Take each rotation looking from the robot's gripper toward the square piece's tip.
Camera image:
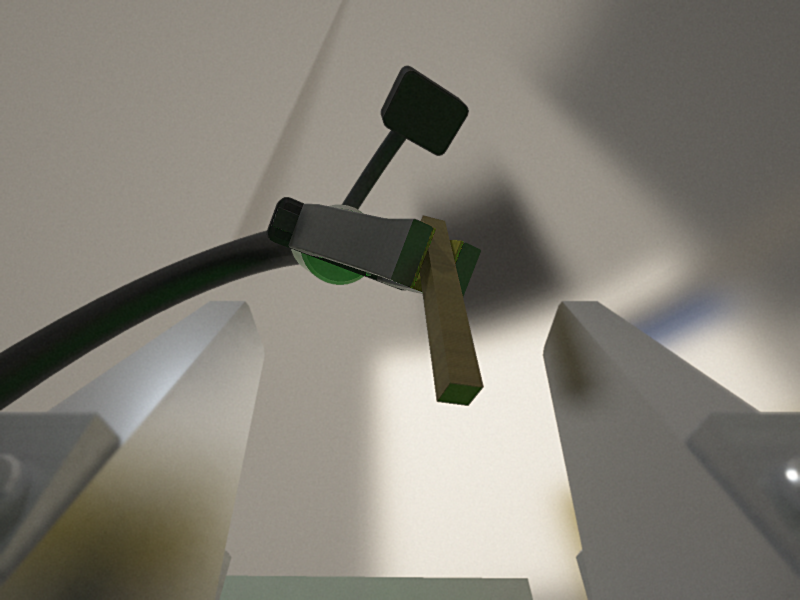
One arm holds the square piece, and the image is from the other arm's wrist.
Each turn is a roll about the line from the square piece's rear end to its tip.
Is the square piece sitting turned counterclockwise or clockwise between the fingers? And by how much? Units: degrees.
12 deg clockwise
